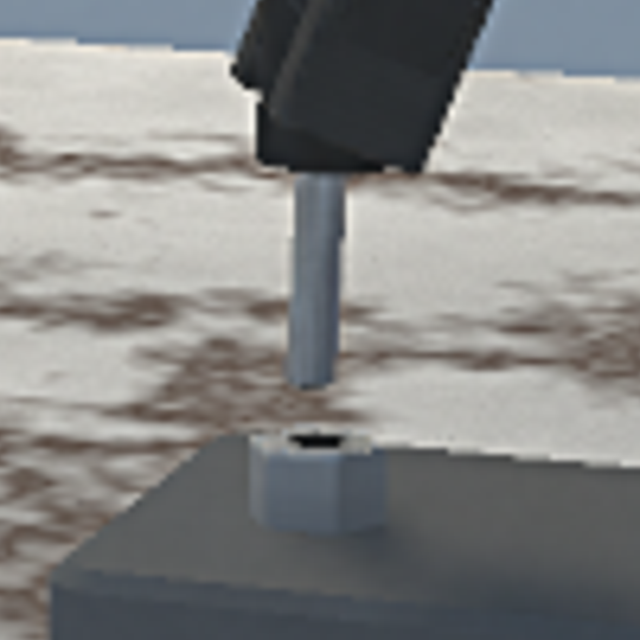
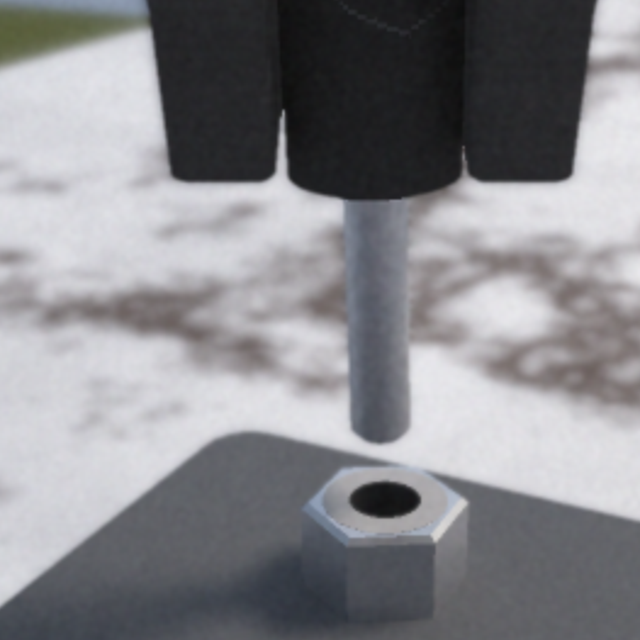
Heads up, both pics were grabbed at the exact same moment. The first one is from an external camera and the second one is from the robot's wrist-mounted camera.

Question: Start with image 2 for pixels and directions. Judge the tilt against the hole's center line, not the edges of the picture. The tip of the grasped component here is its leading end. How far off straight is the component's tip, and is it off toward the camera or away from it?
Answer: 2°, away from the camera
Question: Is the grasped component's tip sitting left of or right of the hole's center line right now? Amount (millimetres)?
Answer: 0.3 mm left
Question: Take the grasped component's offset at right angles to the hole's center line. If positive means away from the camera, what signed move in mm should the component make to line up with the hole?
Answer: -0.8 mm
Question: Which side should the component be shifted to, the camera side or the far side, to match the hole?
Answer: The camera side, 0.8 mm.
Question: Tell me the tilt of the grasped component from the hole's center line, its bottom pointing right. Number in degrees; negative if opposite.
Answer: +1
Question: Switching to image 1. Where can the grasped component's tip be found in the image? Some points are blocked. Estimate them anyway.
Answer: (310, 386)
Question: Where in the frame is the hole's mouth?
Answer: (318, 441)
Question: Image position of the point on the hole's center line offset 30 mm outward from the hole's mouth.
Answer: (325, 64)
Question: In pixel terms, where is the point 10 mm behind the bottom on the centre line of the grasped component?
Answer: (317, 261)
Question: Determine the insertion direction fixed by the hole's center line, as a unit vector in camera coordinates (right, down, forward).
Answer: [-0.01, 0.99, 0.12]
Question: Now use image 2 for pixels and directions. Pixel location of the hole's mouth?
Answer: (385, 499)
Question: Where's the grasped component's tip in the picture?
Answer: (380, 434)
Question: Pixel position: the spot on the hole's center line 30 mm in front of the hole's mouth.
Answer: (387, 46)
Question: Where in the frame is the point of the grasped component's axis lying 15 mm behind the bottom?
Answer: (375, 218)
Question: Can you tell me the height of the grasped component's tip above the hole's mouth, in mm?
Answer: 4.5
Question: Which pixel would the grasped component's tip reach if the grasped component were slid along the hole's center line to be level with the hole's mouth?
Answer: (380, 493)
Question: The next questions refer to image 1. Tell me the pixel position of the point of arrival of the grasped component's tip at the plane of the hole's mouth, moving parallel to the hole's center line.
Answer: (309, 442)
